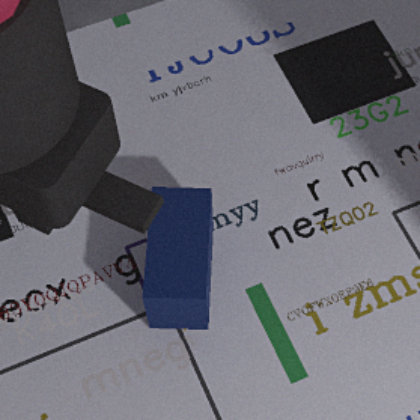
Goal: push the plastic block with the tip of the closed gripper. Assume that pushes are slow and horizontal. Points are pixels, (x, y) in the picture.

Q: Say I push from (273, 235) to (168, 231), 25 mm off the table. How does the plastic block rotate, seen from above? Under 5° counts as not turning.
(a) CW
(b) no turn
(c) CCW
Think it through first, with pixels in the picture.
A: In the picture, it goes mostly left.
The center of mass is at (180, 258). Projected to the push's height, it's at (179, 254).
The push's line passes above the center of mass.
Pushing left, above the center of mass, turns it counterclockwise.
Answer: c
